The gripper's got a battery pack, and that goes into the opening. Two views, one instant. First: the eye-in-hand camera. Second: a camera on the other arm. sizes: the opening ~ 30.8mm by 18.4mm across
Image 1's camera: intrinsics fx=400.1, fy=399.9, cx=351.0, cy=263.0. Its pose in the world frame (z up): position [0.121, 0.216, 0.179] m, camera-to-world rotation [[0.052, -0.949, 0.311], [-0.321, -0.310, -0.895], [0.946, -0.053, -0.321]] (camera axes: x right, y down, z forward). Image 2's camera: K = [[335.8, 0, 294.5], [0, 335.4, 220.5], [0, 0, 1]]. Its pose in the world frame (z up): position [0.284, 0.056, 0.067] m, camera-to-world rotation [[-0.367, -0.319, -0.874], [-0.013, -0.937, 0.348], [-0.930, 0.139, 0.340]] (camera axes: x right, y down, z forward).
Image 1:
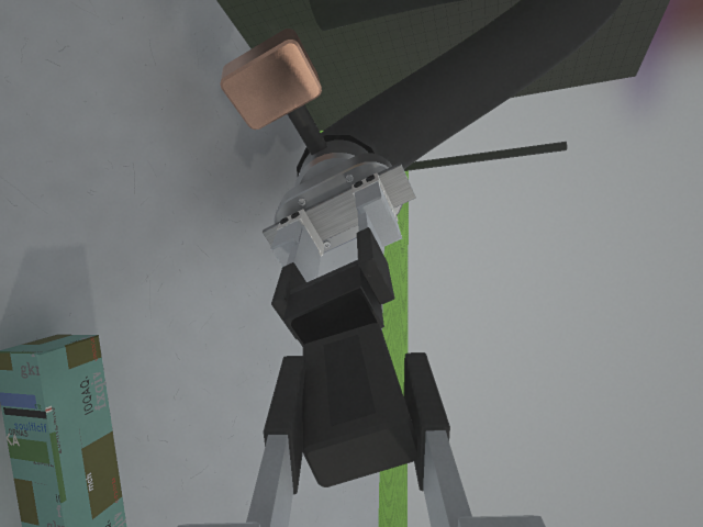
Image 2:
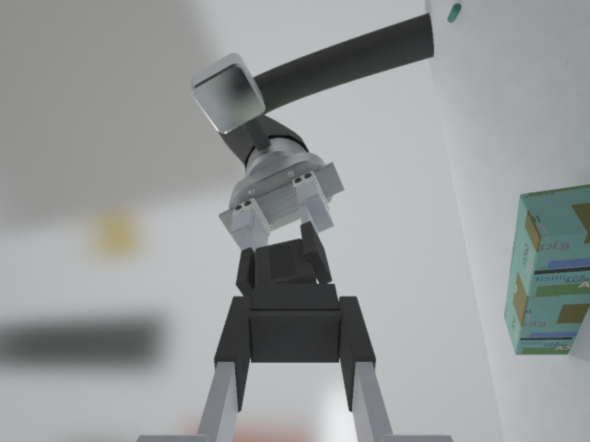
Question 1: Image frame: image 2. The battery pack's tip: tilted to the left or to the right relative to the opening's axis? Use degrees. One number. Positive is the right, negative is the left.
7

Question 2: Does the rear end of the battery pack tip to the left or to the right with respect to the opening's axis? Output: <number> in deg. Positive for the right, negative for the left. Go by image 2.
-7

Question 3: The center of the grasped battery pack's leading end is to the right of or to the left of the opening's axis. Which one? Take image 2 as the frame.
left

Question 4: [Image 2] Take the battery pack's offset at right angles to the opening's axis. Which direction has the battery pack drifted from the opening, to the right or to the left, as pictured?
It has drifted to the left.

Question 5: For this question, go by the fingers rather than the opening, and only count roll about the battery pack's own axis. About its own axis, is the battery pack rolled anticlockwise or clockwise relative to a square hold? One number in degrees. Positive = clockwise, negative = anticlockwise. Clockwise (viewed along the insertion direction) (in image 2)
-14

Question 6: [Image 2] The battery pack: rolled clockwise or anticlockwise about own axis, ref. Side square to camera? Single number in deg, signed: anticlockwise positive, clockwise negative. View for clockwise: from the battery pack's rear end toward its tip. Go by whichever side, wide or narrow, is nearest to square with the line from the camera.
-3

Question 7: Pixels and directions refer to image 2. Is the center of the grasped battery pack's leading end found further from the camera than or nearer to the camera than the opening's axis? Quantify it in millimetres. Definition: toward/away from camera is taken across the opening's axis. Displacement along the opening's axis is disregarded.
4.3 mm further

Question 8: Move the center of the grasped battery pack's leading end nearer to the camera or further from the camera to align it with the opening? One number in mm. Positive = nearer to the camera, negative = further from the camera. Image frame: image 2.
4.3

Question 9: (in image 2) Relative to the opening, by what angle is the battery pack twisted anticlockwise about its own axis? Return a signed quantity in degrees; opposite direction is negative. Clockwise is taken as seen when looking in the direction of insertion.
-11

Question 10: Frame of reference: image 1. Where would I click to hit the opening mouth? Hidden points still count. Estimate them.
(334, 323)

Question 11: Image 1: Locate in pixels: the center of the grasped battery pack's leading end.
(346, 349)

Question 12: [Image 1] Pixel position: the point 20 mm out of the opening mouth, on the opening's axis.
(332, 358)

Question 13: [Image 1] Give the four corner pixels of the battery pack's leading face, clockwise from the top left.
(304, 344), (376, 322), (386, 354), (316, 375)

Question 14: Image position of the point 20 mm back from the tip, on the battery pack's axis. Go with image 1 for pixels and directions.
(352, 387)

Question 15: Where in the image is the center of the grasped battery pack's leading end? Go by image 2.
(288, 296)

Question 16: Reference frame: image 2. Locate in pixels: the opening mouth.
(295, 304)

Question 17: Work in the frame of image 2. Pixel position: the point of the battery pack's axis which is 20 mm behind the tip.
(284, 276)

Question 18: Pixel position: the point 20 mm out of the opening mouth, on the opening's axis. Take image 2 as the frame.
(295, 280)

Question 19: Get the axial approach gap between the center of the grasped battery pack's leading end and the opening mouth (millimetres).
12.4

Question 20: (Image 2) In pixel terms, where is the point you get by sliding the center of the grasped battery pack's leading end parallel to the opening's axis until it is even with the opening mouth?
(288, 312)

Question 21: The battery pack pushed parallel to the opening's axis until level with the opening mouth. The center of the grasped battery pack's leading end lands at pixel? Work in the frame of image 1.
(346, 329)
